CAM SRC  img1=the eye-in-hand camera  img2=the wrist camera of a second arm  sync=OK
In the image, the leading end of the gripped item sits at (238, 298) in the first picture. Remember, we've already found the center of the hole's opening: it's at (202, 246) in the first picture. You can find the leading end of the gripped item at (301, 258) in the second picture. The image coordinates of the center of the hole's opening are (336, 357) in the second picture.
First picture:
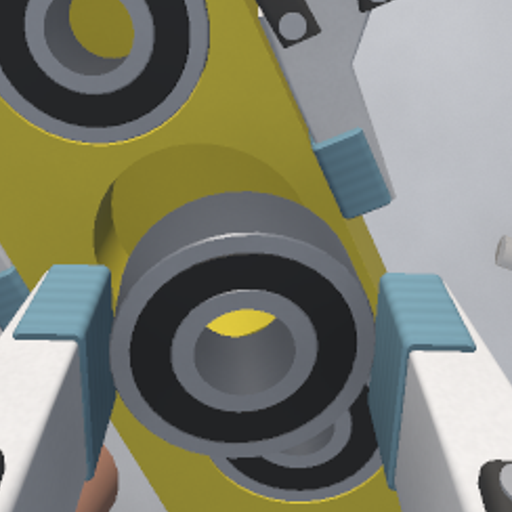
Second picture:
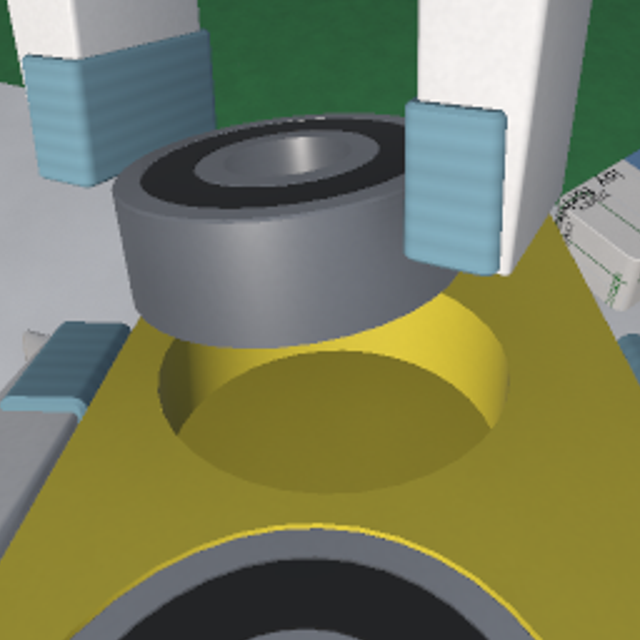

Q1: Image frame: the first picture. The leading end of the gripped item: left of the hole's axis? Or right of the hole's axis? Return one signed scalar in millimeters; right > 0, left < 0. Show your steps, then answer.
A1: Leading end at (238, 298), hole at (202, 246)
Gap along the axis ≈ 9.9 mm
Pushed straight in, it lands at (241, 267)
Its miss has a component of 41.3 px right
Scale that way ≈ 5.23 px/mm
Offset = 41.3 / 5.23 = 7.9 mm
=> 7.9

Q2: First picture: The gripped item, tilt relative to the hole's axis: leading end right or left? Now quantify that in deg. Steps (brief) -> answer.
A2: Leading end at (238, 298)
10 mm back along its center line: (243, 336)
If it were straight, that would be at (235, 336)
The difference has a component of 7.6 px right
At about 6.23 px/mm, that's 7.6 / 6.23 = 1.2 mm
Its tail end leans asin(1.2 / 10) = 7° that way, so its leading end points left
=> left, 7°

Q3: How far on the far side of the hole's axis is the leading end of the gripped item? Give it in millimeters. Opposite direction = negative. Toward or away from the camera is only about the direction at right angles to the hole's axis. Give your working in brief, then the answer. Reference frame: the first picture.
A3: The first picture: leading end at (238, 298), hole at (202, 246)
The second picture: leading end at (301, 258), hole at (336, 357)
Let g be the gap along the axis, d the offset away from the first picture's camera, and s the offset to the right in the first picture
s ≈ 7.9 mm
In the first picture it looks 7.4 mm out along the axis: 0.52 g + 0.85 d - 0.05 s = 7.4
In the second picture it looks 12.3 mm out along the axis: 0.81 g + 0.48 d + 0.34 s = 12.3
Solving: g = 10.1 mm, d = 3.0 mm
=> 3.0

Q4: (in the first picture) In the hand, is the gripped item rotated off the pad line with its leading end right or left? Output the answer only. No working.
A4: left
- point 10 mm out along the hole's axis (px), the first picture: (196, 276)
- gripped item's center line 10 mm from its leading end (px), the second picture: (291, 184)
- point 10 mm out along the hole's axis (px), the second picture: (336, 286)
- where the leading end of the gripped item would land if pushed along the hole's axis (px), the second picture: (302, 324)

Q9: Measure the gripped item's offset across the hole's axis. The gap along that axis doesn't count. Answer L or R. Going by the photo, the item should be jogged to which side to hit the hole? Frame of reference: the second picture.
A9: R

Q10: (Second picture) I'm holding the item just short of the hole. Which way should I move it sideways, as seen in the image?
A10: Right.
